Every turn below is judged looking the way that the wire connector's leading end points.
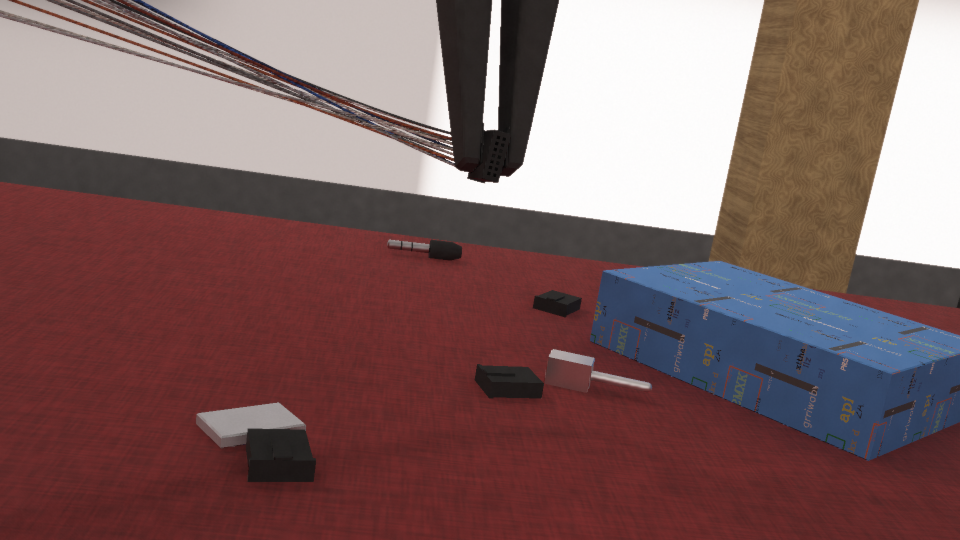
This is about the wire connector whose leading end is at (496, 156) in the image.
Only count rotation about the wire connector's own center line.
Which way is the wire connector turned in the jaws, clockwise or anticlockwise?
anticlockwise
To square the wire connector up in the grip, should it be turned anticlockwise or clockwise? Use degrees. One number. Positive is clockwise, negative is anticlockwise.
+8
